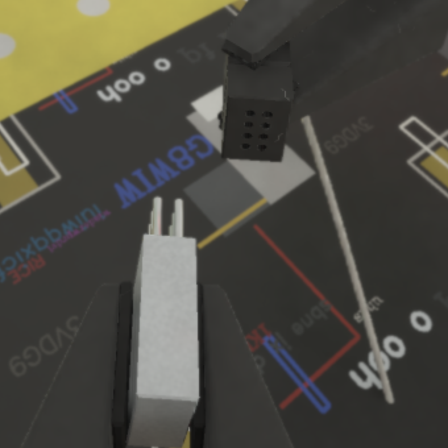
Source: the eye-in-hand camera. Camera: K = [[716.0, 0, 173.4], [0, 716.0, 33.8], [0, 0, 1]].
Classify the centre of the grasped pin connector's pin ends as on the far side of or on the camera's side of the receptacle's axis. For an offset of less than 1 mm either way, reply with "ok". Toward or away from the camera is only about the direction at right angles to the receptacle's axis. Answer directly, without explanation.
camera's side
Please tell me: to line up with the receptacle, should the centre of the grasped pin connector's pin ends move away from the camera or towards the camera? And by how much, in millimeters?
away, 11.2 mm
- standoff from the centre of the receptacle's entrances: 30.0 mm
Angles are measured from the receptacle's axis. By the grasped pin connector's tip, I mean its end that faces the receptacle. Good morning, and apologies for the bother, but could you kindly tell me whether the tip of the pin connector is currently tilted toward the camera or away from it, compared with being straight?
Away
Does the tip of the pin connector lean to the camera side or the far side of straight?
It leans to the far side, by 3°.
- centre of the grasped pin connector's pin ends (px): [164, 220]
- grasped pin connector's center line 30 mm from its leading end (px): [161, 403]
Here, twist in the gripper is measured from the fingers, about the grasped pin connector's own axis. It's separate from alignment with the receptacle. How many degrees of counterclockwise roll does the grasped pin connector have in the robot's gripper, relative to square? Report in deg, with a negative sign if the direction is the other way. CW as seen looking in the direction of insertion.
-7
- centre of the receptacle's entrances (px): [256, 131]
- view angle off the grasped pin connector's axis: 53 degrees
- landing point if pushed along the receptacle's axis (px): [175, 91]
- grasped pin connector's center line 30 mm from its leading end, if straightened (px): [147, 408]
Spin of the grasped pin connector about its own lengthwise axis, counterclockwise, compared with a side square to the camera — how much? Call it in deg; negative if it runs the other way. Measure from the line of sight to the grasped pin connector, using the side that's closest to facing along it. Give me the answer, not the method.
-7
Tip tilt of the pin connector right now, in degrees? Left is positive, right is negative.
+4°
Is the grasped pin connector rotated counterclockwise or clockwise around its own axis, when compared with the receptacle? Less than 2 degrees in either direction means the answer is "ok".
clockwise
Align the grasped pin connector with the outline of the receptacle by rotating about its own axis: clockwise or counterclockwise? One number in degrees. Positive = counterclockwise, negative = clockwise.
7
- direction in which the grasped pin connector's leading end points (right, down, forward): [0.00, -0.62, 0.78]
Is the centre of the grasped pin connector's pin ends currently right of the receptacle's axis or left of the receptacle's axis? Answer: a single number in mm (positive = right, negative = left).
-16.6
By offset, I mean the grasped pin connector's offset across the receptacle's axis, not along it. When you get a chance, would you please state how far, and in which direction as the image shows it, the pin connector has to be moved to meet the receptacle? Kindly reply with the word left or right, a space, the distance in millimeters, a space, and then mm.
right 16.6 mm
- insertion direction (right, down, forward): [0.07, -0.66, 0.74]
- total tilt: 5 degrees
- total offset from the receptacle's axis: 20.1 mm
